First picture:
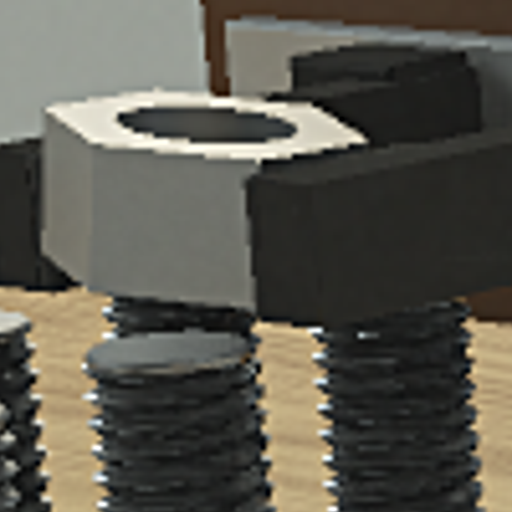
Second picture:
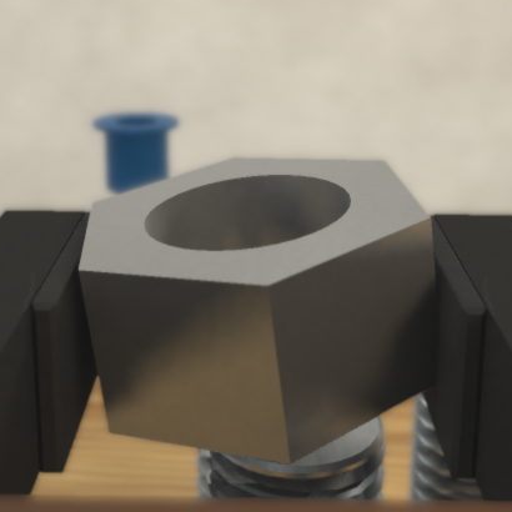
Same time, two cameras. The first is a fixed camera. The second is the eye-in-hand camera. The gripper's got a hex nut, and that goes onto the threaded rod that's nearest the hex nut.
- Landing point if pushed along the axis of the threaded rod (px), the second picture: (266, 435)
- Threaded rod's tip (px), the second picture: (296, 419)
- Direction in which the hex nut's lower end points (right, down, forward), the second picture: [0.12, 0.95, 0.28]
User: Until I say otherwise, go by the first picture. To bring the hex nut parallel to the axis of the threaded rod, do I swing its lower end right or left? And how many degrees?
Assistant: Right, 7 degrees
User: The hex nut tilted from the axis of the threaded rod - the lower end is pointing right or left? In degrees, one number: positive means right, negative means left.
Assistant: -7
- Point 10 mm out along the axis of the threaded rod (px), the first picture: (159, 260)
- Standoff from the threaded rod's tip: 8.5 mm
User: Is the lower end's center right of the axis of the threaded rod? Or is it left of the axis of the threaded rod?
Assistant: Right
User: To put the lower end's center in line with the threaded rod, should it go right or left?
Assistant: Left
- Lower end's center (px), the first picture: (202, 271)
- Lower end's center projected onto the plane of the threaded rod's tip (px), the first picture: (208, 344)
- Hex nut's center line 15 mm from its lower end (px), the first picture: (206, 141)
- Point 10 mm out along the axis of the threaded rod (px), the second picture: (297, 335)
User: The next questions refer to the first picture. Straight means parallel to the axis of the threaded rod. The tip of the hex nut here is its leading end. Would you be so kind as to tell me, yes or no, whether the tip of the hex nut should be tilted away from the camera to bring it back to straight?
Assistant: No
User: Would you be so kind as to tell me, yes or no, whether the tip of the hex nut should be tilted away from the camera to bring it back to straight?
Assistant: No
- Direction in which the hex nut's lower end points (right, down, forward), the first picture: [-0.09, 0.93, 0.34]
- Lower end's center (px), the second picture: (267, 361)
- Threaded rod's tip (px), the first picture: (167, 347)
